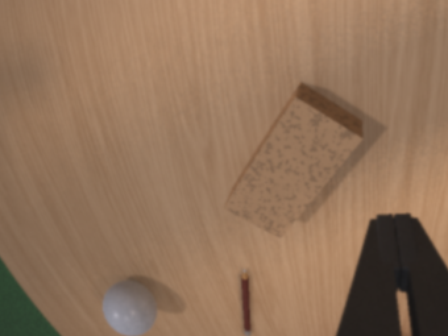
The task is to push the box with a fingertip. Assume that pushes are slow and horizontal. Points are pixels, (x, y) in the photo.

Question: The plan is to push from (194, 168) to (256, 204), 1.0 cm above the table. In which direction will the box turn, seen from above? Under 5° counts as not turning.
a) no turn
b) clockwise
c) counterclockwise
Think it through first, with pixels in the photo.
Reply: In the photo, it goes mostly right.
The center of mass is at (289, 166).
The push's line passes below the center of mass.
Pushing right, below the center of mass, turns it counterclockwise.
Answer: c
